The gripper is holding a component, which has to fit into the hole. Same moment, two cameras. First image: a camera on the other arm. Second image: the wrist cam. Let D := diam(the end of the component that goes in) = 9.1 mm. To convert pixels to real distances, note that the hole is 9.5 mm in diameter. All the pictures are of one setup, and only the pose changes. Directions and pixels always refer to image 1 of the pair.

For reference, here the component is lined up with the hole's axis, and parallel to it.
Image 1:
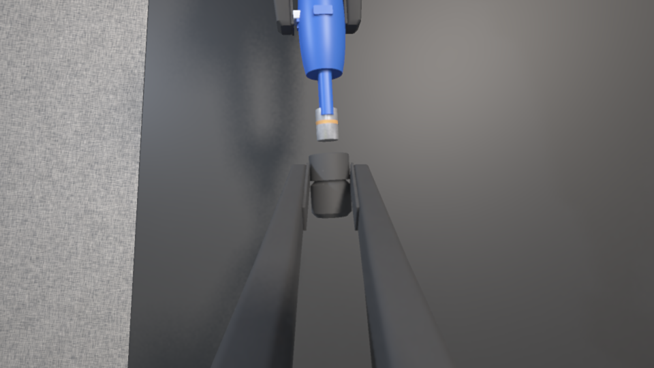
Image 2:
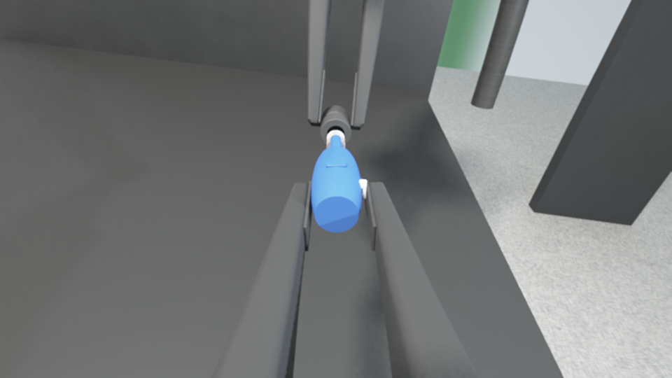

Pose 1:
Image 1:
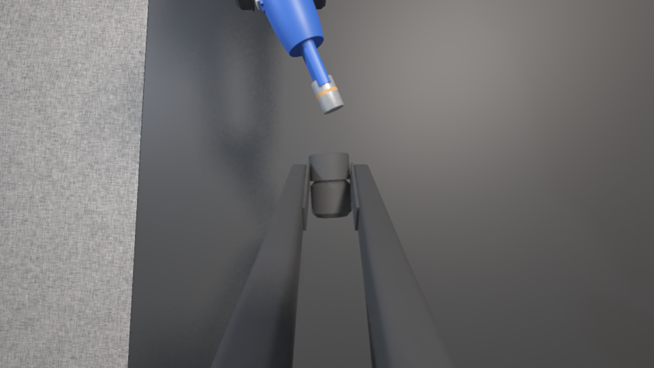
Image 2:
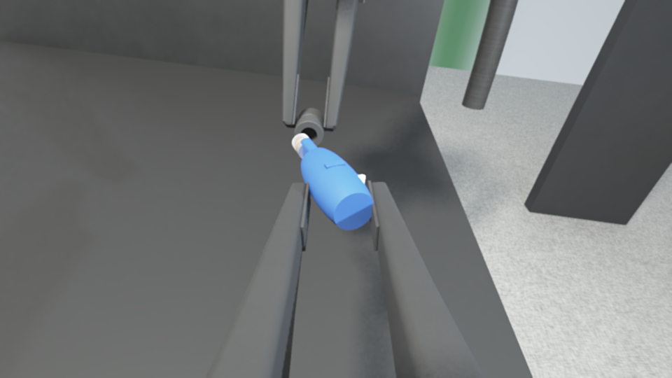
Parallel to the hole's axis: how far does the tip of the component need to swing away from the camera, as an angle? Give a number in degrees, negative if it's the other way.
-3
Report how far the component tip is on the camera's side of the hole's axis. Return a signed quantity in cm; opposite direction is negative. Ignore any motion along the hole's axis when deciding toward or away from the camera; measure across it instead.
+0.32
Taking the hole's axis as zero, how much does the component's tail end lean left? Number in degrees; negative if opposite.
+21
